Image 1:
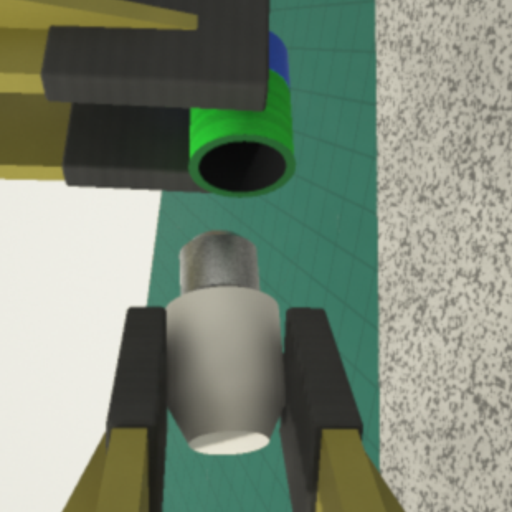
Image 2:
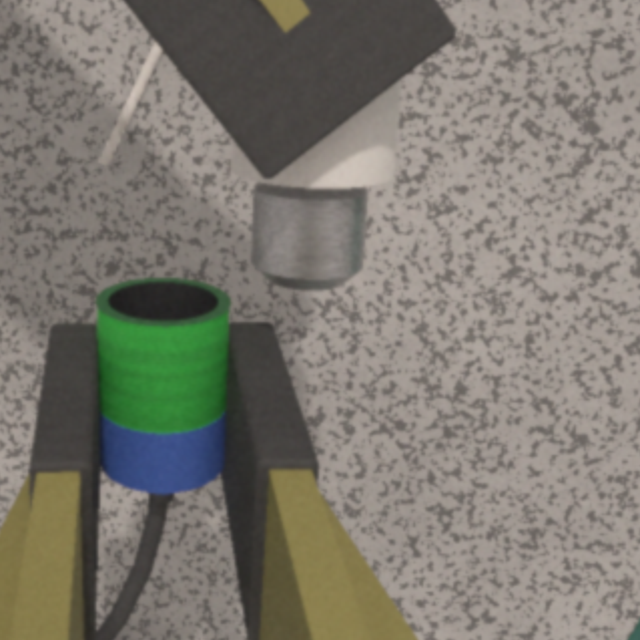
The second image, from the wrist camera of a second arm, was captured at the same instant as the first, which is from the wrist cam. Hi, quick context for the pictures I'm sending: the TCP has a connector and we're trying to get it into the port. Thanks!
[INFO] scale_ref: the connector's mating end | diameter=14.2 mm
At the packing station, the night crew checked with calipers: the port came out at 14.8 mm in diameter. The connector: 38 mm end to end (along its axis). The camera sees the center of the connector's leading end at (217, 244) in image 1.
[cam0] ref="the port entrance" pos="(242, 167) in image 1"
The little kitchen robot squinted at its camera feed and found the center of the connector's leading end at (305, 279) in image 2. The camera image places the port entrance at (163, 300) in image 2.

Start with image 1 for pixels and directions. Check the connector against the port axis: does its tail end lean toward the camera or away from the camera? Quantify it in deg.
0°

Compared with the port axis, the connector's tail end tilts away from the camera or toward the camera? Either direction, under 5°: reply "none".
none

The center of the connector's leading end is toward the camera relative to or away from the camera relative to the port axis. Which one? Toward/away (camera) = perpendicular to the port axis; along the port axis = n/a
away

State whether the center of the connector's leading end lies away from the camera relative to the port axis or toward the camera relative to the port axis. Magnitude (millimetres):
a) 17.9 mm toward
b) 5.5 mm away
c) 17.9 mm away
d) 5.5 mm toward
c

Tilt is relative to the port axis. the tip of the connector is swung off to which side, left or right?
left
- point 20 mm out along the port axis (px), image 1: (244, 272)
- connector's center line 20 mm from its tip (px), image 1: (223, 343)
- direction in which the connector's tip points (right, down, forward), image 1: [-0.05, -0.88, 0.47]
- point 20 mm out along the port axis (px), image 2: (164, 152)
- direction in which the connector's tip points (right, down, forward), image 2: [-0.01, 0.96, 0.29]
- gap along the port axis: 4.2 mm
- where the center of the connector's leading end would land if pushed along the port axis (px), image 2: (303, 309)
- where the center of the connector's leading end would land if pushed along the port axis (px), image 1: (217, 224)
